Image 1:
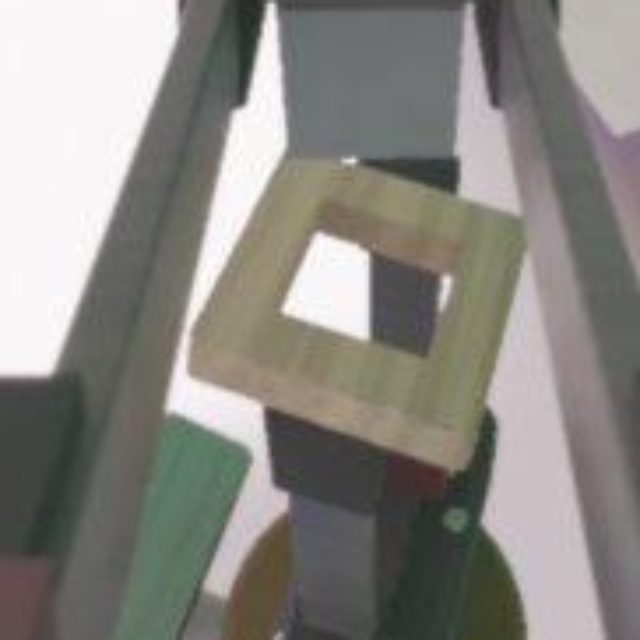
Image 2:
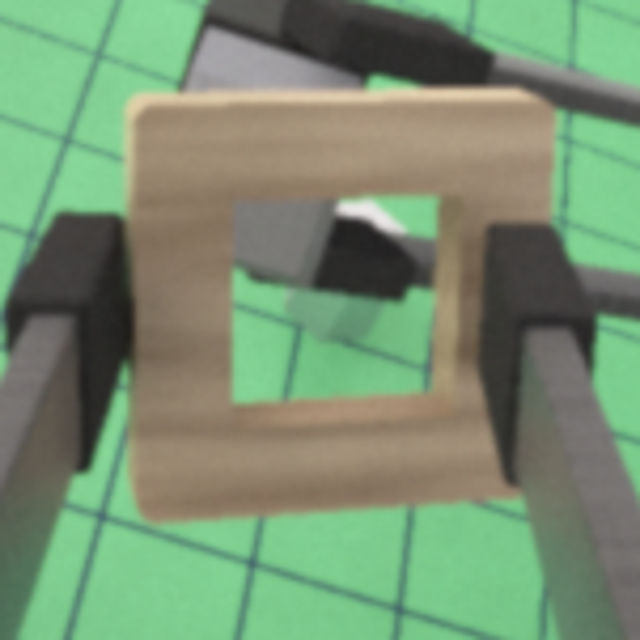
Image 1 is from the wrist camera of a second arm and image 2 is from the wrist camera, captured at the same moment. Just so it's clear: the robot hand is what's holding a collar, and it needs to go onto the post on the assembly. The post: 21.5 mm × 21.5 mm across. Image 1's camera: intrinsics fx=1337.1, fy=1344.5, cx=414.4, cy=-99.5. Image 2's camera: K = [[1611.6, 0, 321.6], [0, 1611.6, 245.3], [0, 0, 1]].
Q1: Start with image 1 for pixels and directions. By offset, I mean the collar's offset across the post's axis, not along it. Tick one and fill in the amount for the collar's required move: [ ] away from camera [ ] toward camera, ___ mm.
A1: Away from camera, 10 mm

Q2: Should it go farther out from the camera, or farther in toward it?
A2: Farther out from the camera, 10 mm.

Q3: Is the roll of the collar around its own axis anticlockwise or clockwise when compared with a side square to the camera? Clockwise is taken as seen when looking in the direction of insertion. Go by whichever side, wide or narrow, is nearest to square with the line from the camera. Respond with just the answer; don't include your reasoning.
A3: Anticlockwise

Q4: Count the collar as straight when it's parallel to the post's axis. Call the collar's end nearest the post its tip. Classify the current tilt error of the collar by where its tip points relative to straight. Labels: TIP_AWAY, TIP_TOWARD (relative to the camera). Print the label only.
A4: TIP_AWAY

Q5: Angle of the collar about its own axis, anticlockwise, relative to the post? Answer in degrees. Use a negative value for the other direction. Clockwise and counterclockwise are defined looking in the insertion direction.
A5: 17

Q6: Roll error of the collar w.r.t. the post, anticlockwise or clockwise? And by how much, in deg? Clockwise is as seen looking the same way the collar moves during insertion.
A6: Anticlockwise, 17 deg

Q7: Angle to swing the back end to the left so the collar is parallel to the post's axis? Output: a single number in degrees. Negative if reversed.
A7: -8

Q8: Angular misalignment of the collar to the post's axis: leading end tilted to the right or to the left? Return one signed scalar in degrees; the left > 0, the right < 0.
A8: -8
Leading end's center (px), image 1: (372, 274)
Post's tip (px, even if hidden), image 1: (371, 99)
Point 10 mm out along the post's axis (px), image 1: (371, 143)
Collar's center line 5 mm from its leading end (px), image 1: (367, 297)
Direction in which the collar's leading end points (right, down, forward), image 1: [0.16, -0.83, -0.54]
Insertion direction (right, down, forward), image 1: [0.02, -0.71, -0.70]
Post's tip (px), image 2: (250, 187)
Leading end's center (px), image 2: (328, 292)
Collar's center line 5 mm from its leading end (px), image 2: (340, 304)
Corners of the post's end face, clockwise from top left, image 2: (200, 93), (345, 141), (297, 277), (156, 232)
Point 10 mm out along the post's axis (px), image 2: (245, 211)
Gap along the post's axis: 28 mm
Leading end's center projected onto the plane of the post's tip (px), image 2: (328, 213)
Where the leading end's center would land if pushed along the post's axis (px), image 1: (371, 160)
